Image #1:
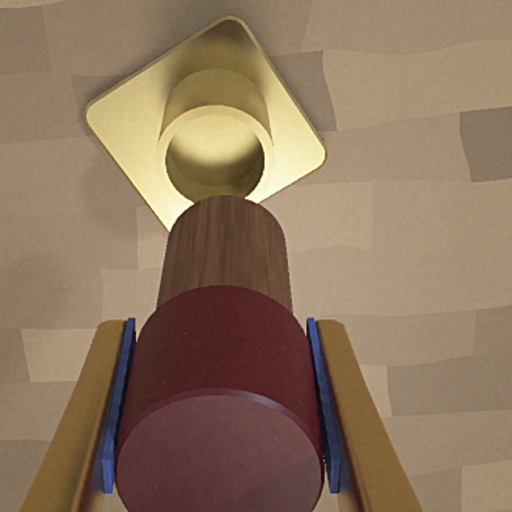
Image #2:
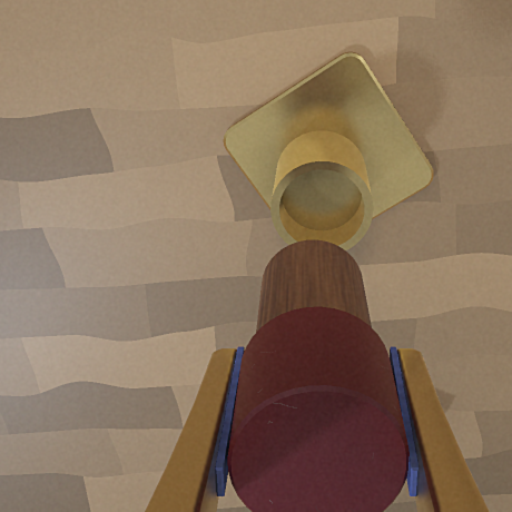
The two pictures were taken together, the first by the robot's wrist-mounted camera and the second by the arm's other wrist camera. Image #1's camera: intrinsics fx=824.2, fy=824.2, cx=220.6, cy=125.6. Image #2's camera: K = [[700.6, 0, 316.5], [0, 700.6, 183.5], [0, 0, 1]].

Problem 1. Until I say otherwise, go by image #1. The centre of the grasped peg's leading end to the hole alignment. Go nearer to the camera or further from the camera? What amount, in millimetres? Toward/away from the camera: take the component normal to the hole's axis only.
0 mm
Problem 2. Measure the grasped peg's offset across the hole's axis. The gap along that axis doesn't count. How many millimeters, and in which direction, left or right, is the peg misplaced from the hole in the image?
2 mm, right
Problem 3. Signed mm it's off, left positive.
-2 mm
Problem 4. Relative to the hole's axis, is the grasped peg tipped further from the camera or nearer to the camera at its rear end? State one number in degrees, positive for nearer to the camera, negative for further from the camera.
-1
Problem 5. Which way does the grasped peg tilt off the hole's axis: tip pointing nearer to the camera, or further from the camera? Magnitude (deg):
Nearer, 1 degree
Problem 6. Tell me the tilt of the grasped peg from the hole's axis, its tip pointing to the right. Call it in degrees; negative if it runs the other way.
+1
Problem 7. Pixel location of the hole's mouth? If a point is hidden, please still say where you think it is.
(215, 162)
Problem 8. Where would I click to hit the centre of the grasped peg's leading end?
(226, 248)
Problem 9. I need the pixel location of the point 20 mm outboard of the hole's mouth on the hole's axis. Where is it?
(214, 203)
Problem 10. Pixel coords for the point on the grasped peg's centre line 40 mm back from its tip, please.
(220, 415)
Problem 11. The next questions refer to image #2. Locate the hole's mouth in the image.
(321, 209)
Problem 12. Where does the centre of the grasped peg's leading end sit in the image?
(312, 286)
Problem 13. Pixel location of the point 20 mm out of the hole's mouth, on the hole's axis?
(322, 244)
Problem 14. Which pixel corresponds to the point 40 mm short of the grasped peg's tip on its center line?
(317, 416)
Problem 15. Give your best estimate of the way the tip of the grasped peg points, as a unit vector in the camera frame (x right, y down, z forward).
[-0.02, -0.32, 0.95]
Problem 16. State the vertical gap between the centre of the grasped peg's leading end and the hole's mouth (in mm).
39 mm
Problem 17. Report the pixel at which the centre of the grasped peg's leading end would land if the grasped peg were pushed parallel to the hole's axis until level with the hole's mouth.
(313, 211)
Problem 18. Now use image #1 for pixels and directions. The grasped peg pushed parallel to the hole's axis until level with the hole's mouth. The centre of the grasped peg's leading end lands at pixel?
(225, 160)
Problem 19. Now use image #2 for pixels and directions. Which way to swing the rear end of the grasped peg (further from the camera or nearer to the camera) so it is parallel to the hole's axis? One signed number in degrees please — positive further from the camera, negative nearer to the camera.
+1
